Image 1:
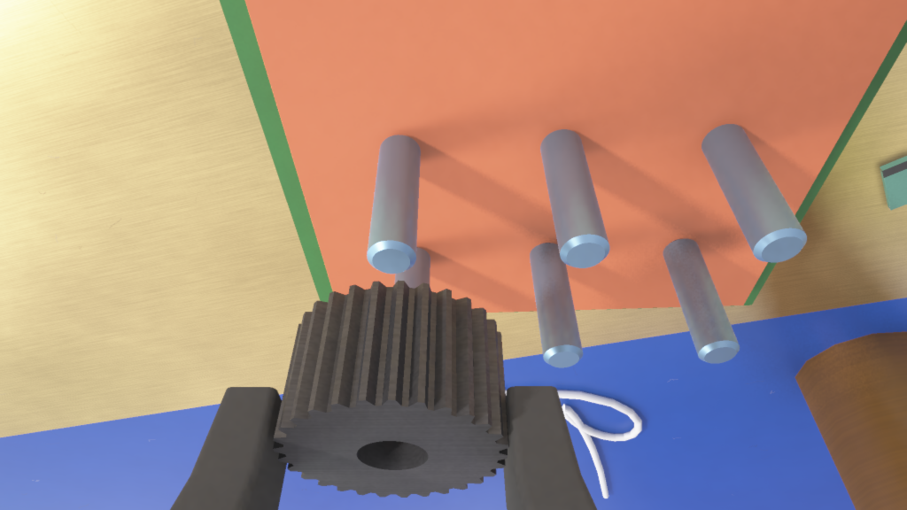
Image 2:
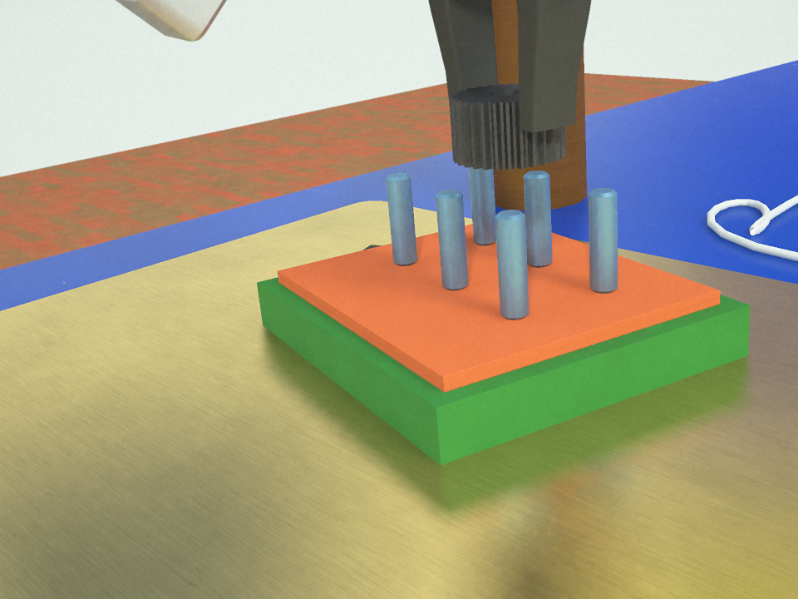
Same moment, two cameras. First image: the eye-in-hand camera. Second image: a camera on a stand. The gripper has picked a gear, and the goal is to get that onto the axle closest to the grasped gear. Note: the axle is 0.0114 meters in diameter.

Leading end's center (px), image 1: (400,344)
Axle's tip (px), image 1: (391,261)
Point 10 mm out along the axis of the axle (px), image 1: (388,295)
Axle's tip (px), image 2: (509,212)
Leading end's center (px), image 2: (509,156)
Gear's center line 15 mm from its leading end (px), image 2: (507,116)
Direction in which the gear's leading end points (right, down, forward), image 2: [0.08, 0.93, 0.35]
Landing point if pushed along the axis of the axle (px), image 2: (511,209)
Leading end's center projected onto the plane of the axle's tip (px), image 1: (405,269)

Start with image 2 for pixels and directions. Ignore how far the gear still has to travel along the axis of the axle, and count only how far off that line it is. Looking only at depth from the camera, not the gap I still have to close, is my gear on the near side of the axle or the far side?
It's on the far side.

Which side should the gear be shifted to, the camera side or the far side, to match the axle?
The camera side, 4.1 mm.

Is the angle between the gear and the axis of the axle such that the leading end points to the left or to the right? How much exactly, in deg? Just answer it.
Left, 0.4°

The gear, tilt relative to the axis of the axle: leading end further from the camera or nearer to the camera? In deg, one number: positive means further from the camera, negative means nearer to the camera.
0.6

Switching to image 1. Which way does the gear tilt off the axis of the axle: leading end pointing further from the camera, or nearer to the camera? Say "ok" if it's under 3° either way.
ok
